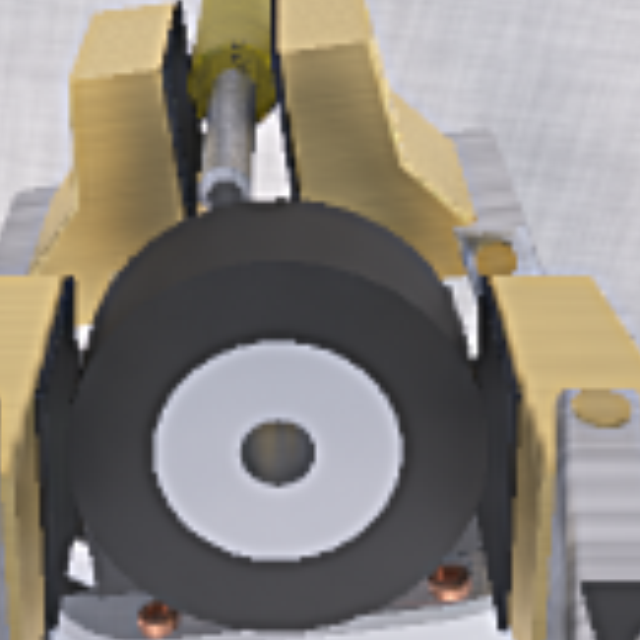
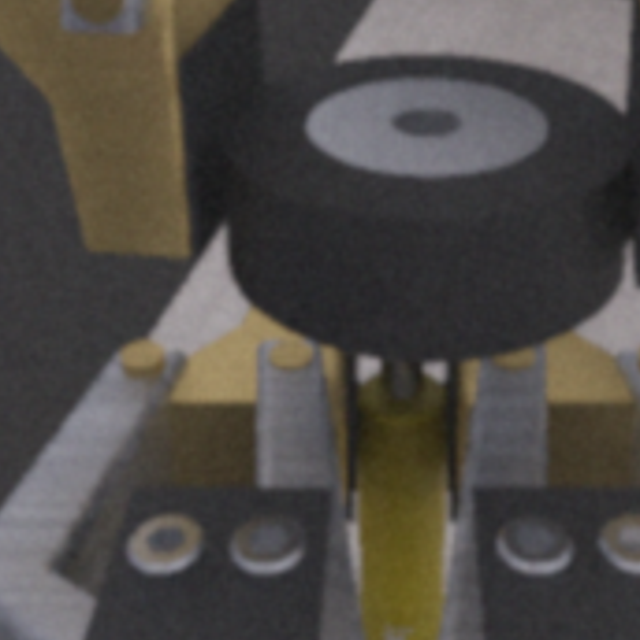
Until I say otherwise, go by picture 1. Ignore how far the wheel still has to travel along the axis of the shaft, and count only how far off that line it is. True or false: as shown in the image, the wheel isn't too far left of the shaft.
True
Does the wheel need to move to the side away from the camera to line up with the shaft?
No
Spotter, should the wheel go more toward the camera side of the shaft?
Yes
